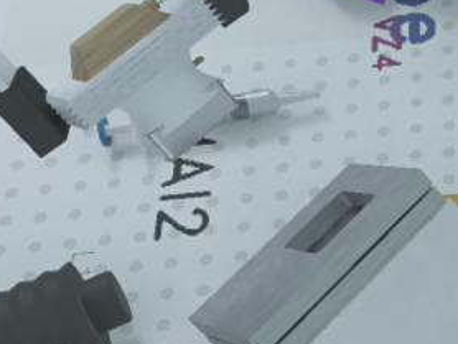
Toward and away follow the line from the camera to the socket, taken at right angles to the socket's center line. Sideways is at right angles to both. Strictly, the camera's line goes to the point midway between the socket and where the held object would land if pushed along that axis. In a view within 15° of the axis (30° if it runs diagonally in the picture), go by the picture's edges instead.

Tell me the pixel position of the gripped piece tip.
[195, 130]
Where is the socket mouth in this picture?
[329, 221]
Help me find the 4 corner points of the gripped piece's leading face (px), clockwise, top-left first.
[153, 154], [215, 101], [239, 106], [174, 161]
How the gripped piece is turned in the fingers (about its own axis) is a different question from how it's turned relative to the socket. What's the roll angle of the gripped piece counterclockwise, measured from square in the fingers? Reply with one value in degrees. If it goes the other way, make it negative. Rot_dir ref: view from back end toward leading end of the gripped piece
+19
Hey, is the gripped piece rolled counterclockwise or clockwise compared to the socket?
Clockwise
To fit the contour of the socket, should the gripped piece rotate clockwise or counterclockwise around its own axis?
Counterclockwise
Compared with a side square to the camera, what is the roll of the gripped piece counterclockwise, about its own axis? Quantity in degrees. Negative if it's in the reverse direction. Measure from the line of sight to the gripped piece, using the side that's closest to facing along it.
+9
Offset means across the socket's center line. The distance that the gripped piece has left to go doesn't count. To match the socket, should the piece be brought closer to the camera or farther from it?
Farther
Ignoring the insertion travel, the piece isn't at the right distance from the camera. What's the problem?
It's too close to the camera.
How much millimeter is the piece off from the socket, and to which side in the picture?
14.6 mm to the left
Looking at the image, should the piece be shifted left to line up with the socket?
No
